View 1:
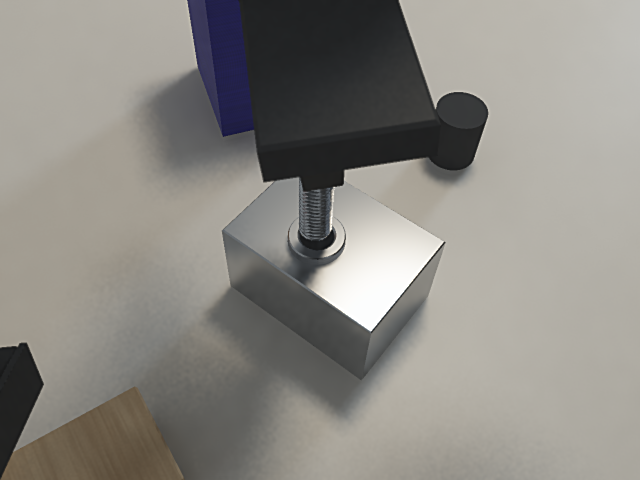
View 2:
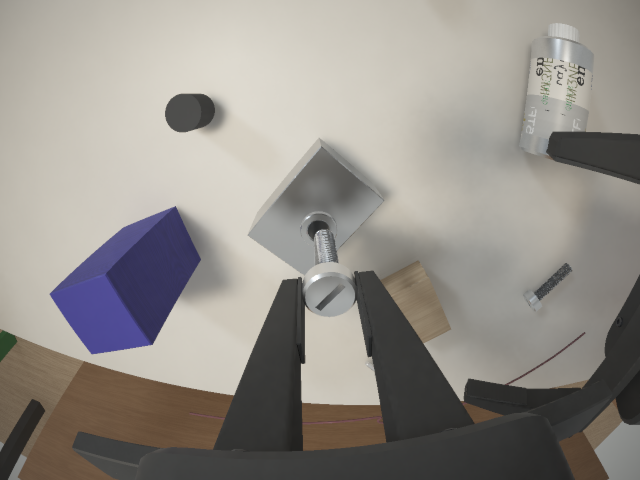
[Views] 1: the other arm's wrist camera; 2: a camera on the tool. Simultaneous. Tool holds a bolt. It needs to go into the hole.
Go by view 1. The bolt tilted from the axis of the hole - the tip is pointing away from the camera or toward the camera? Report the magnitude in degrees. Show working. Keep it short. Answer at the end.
Tip at [315, 228]
10 mm back along its center line: [315, 207]
If it were straight, that would be at [315, 207]
The difference has a component of 0.0 px away from the camera
At about 2.75 px/mm, that's 0.0 / 2.75 = 0.0 mm
Its back end leans asin(0.0 / 10) = 0° that way
Answer: 0°
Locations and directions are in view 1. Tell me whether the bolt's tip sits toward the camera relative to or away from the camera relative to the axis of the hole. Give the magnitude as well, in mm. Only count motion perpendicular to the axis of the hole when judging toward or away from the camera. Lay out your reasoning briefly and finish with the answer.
View 1: tip at [315, 228], hole at [316, 234]
View 2: tip at [324, 238], hole at [318, 231]
Let g be the gap along the axis, d the offset away from view 1's camera, and s the offset to the right in view 1
s ≈ -0.7 mm
In view 1 it looks 1.9 mm out along the axis: 0.58 g + 0.82 d = 1.9
In view 2 it looks 2.3 mm across the axis (right is positive): -0.99 d + 0.13 s = 2.3
Solving: g = 6.7 mm, d = -2.4 mm
Answer: 2.4 mm toward
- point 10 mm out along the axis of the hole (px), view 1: [317, 215]
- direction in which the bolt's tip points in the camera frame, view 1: [-0.03, 0.57, 0.82]
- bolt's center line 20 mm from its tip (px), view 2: [326, 258]
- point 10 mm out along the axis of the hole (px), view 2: [319, 239]
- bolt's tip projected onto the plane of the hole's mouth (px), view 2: [323, 232]
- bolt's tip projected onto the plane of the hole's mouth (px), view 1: [314, 240]
